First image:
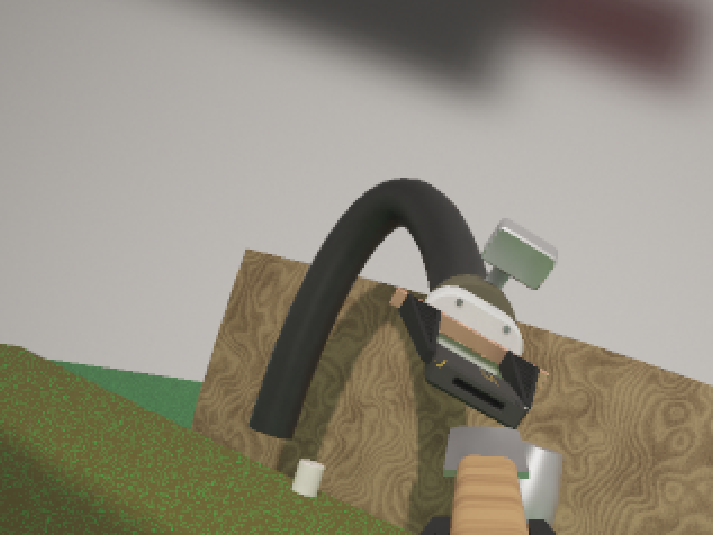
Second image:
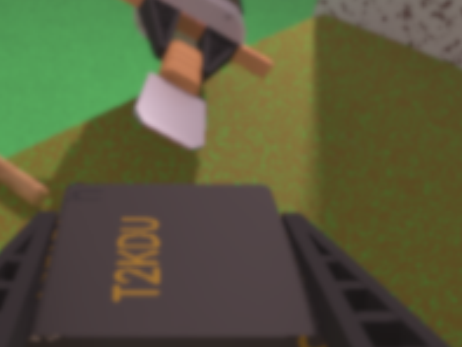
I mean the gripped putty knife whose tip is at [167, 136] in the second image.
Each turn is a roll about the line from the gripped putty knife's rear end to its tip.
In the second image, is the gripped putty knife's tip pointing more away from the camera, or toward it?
toward
